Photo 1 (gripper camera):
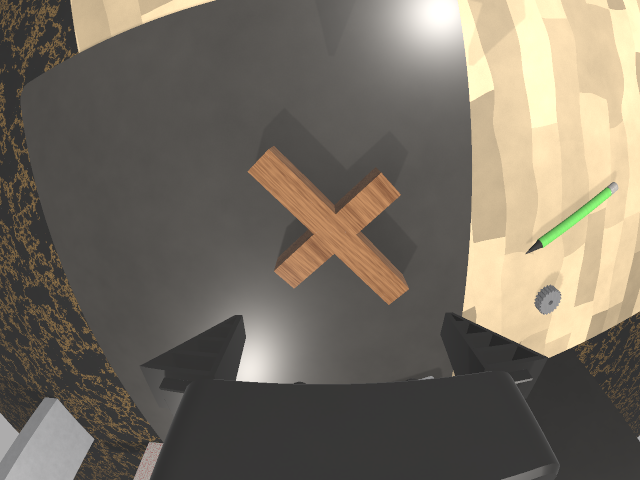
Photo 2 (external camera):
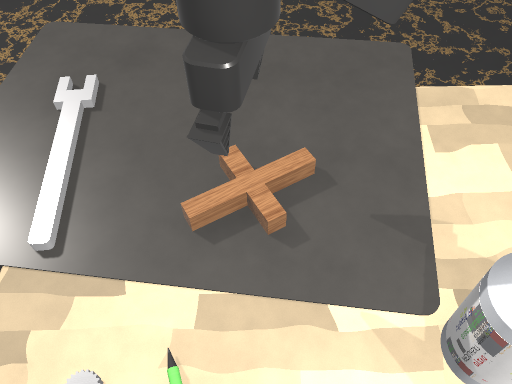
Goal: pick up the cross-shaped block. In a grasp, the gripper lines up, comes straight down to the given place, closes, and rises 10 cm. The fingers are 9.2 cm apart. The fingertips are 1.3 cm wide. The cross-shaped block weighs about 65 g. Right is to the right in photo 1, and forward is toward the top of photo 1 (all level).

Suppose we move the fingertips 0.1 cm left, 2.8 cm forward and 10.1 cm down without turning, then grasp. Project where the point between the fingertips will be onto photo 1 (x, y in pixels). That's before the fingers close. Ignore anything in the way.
(336, 203)

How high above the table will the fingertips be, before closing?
1.4 cm

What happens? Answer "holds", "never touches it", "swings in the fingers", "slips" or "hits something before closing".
holds

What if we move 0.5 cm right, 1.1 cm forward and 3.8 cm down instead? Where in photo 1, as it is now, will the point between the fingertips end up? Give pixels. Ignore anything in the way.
(350, 267)

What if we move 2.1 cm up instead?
(348, 359)
